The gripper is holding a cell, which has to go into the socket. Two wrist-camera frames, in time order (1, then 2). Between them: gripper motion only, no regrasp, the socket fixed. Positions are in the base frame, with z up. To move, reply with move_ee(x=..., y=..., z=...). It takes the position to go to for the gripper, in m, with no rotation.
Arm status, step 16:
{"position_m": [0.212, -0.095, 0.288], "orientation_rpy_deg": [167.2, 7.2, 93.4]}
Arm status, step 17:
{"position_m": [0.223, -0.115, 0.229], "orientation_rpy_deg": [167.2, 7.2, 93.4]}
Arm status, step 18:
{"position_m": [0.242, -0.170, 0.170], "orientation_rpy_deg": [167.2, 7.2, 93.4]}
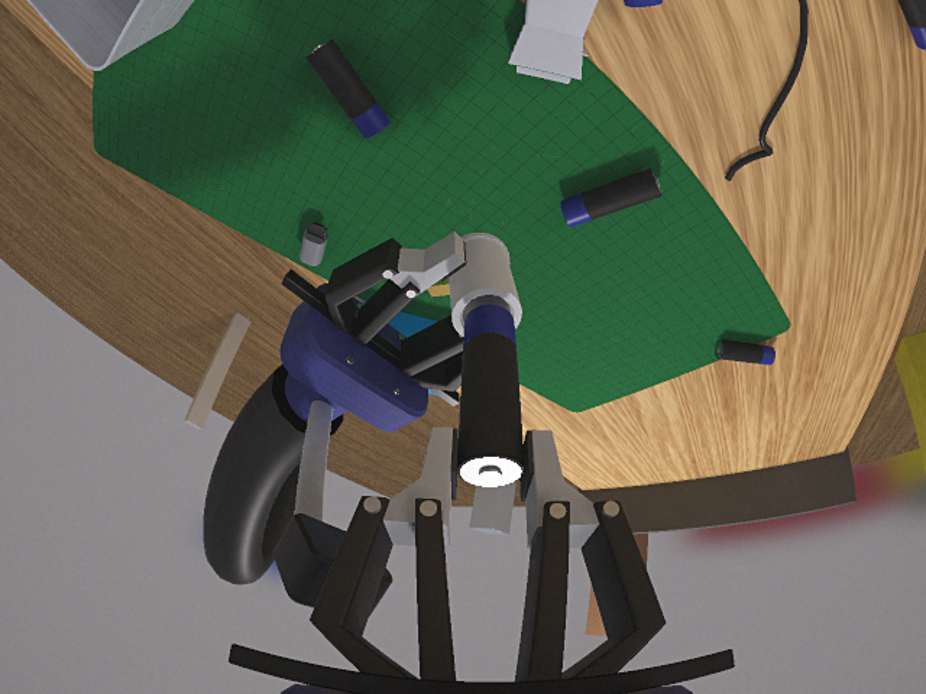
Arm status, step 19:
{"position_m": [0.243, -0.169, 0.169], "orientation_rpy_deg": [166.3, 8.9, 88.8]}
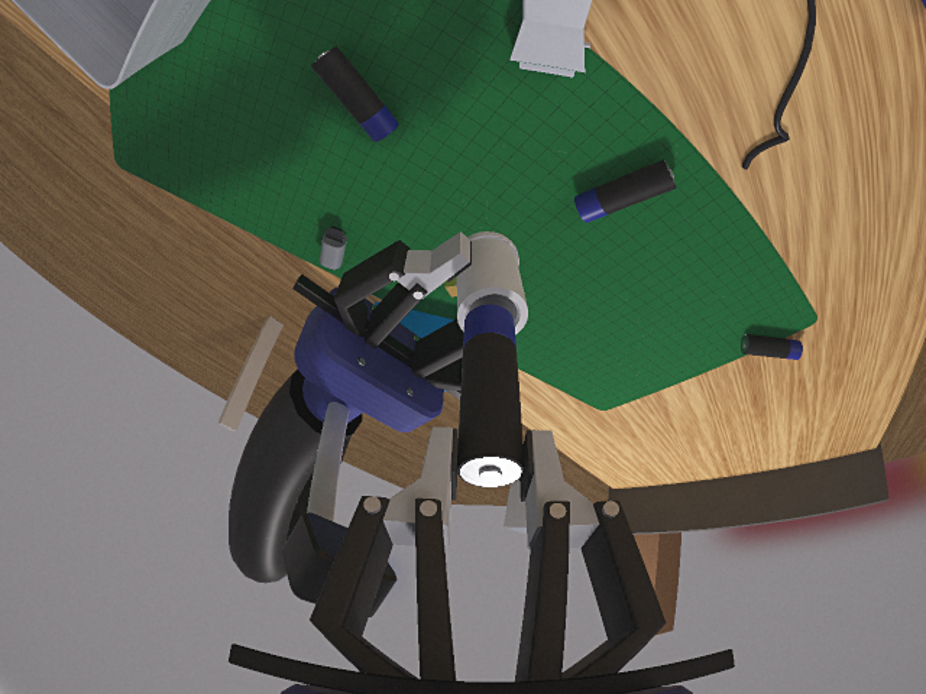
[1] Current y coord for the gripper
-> -0.169 m

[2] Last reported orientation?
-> [166.3, 8.9, 88.8]

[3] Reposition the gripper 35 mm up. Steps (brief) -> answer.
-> Now at [0.243, -0.169, 0.169]
Move by [0.000, 0.000, 0.035]
x: 0.243 + 0.000 = 0.243
y: -0.169 + 0.000 = -0.169
z: 0.169 + 0.035 = 0.204
=> move_ee(x=0.243, y=-0.169, z=0.204)
